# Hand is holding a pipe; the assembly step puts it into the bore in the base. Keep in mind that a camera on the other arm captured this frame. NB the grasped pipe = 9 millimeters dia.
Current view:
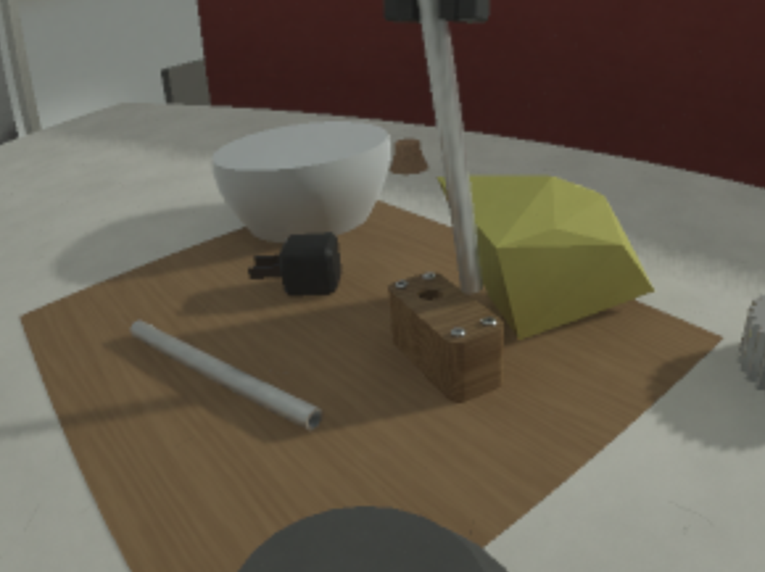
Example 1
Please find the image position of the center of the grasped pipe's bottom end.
(471, 287)
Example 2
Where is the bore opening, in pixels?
(430, 293)
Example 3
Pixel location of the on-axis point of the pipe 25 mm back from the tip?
(464, 231)
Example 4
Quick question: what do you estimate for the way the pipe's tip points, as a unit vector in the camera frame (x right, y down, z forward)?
[0.14, 0.83, 0.54]
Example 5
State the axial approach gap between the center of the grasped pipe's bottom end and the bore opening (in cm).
0.23
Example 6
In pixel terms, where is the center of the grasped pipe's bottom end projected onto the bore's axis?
(430, 288)
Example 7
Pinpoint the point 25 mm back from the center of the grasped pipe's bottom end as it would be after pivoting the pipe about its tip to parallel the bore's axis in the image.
(470, 229)
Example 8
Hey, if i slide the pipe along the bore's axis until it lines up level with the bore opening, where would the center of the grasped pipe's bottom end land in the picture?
(472, 292)
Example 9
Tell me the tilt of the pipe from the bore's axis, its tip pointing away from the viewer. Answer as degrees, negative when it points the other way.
1.5
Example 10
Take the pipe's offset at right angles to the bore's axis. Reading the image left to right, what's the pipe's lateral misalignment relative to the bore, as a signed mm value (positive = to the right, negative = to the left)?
+16.5 mm
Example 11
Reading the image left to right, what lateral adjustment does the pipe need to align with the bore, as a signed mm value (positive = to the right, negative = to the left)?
-16.5 mm
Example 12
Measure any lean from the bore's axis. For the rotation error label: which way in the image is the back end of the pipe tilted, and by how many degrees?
Left, 5.7°
